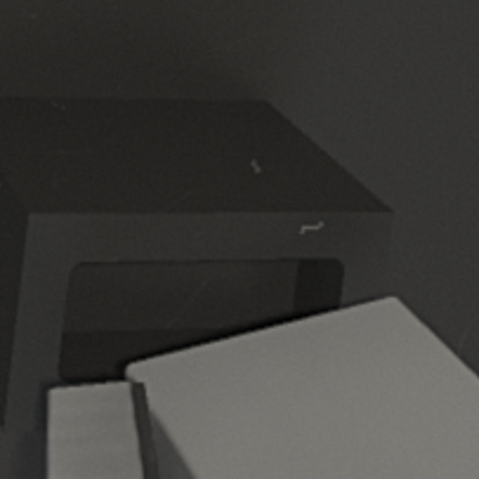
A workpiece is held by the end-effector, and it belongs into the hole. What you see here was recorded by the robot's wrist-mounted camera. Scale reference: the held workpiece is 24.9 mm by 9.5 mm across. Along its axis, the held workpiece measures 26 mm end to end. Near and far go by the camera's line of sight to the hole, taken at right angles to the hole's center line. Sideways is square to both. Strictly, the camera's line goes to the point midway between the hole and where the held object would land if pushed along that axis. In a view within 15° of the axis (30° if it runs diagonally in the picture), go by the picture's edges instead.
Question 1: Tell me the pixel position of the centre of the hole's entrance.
(204, 319)

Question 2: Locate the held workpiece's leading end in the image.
(265, 377)

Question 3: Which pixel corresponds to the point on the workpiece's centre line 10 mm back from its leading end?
(324, 452)

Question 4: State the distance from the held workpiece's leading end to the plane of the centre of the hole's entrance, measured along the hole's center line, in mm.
5.4 mm

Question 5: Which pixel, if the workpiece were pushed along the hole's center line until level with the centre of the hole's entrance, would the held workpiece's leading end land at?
(237, 342)

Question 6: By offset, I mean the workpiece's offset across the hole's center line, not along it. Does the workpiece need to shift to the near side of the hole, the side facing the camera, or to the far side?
near

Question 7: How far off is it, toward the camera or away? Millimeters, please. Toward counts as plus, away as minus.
-3.9 mm

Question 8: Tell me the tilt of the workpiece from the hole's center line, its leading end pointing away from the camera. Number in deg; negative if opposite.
0

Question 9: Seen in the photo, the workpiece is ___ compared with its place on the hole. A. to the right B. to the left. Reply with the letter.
A

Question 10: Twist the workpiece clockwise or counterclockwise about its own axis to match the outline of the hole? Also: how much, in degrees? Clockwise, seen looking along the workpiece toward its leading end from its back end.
Clockwise, 13°

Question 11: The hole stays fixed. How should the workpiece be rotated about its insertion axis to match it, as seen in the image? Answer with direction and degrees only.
clockwise 13 degrees

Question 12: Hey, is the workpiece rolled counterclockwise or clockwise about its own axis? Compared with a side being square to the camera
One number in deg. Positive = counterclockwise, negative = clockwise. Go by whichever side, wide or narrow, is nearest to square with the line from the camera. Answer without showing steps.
-31
